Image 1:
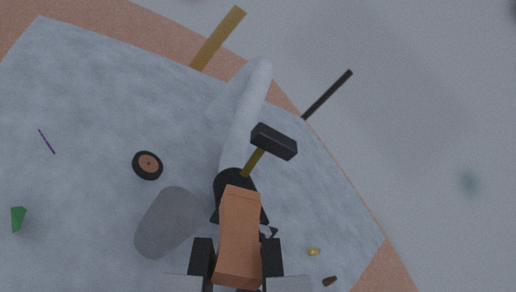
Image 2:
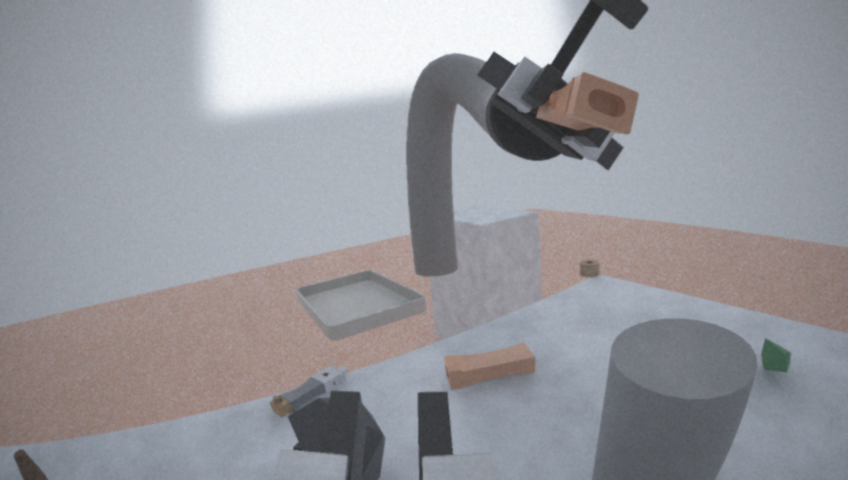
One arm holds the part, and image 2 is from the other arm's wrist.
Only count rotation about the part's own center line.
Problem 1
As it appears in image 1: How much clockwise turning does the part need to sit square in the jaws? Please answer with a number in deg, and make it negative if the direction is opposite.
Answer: -20

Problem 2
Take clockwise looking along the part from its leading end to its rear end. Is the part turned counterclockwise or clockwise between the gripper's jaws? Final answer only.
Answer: counterclockwise

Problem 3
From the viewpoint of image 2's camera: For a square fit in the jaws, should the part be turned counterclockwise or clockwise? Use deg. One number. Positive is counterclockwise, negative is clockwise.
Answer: -20
